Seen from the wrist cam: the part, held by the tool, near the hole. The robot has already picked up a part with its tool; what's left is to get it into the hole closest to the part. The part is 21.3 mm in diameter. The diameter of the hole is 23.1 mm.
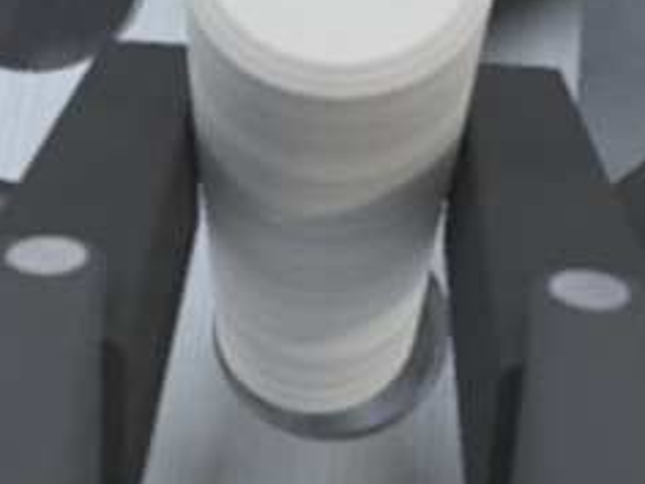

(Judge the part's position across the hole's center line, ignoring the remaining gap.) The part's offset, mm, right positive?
-2 mm
